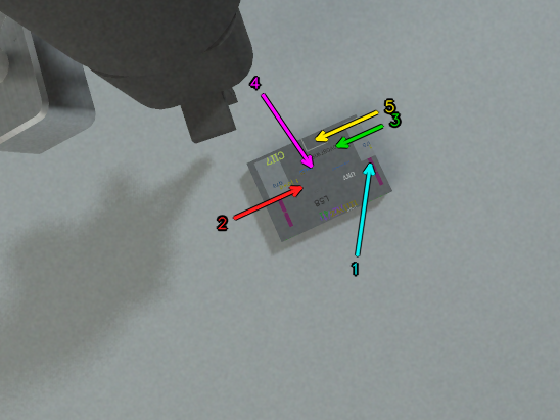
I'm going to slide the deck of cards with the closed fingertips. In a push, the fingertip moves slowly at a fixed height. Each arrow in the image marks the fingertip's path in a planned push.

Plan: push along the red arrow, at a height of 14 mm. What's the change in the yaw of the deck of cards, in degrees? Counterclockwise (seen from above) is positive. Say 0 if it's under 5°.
0
